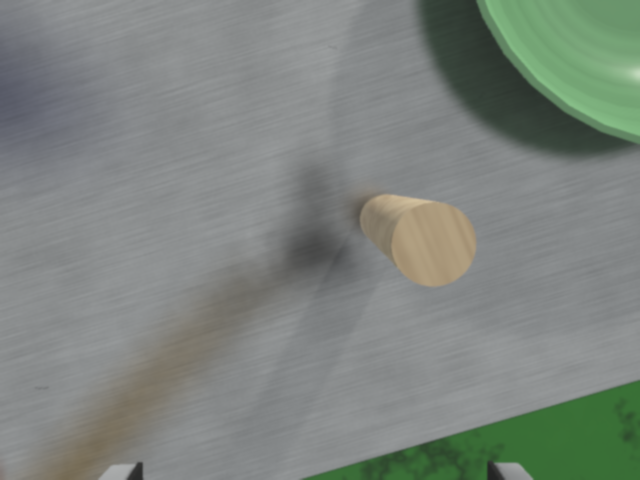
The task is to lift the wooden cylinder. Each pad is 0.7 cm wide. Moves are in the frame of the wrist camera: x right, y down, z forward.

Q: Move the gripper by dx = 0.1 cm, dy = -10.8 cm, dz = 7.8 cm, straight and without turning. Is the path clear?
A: No
